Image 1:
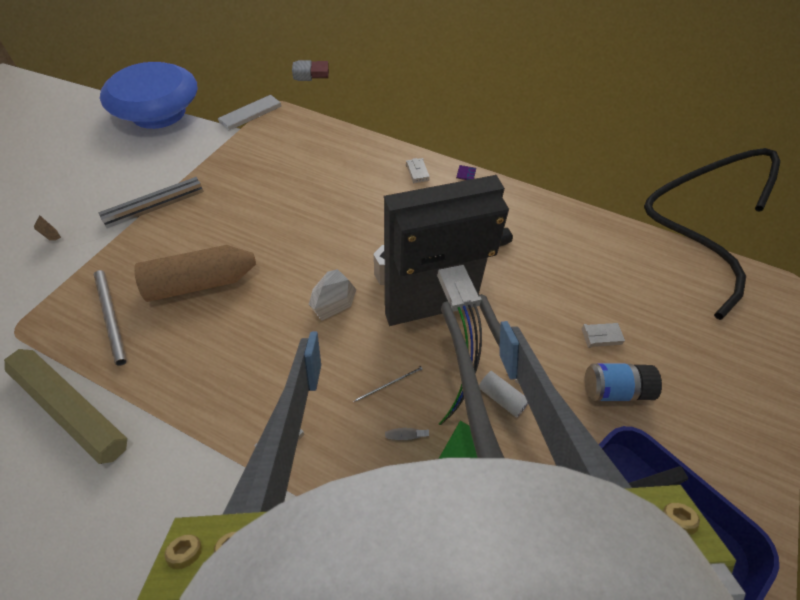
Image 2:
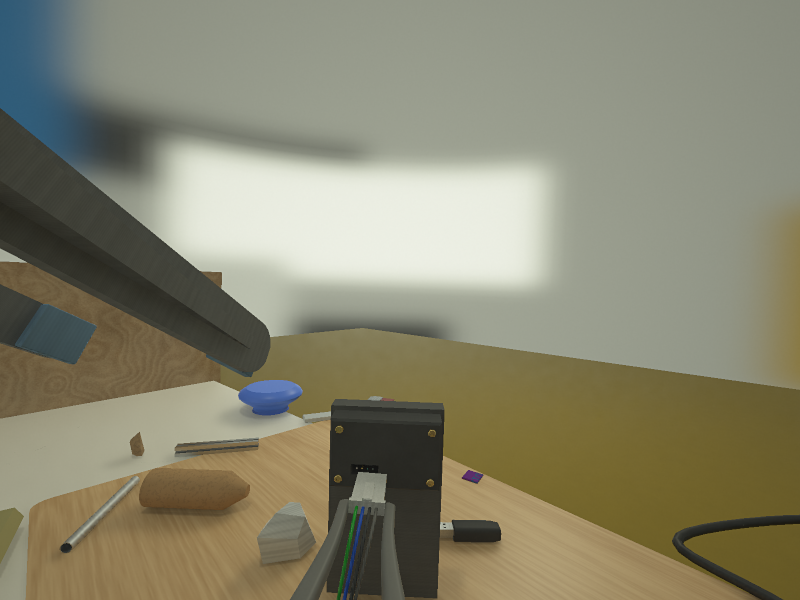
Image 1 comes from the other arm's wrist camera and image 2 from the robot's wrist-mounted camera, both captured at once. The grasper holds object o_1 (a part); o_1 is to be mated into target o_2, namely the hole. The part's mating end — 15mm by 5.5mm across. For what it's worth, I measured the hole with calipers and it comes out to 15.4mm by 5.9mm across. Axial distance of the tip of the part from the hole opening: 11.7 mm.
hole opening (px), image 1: [434, 259]
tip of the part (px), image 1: [450, 270]
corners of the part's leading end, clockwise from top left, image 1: [438, 269], [463, 264], [461, 270], [437, 275]
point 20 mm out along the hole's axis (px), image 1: [445, 285]
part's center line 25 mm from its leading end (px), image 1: [466, 304]
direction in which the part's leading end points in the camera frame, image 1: [-0.29, -0.78, 0.56]
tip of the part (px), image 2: [372, 477]
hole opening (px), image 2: [364, 469]
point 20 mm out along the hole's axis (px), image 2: [359, 490]
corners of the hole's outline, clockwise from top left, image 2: [350, 464], [378, 465], [378, 475], [350, 474]
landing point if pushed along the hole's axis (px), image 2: [374, 466]
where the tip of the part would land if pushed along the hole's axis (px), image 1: [443, 254]
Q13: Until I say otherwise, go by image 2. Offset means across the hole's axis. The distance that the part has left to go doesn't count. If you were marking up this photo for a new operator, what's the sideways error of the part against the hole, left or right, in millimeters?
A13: Right, 5.1 mm
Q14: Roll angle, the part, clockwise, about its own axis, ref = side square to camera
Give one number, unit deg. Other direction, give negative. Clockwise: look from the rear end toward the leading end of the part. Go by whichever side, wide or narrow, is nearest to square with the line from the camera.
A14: -7
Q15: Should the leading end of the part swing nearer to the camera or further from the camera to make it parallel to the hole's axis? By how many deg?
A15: 0°
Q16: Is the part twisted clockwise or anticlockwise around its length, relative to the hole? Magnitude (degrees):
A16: clockwise, 2°
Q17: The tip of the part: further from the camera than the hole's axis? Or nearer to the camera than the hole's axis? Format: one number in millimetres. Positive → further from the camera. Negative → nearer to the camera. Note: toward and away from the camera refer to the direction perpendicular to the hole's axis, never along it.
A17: -3.1
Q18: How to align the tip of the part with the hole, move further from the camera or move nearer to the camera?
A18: further
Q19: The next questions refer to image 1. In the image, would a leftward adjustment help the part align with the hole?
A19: Yes
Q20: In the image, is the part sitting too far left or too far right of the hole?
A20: Right
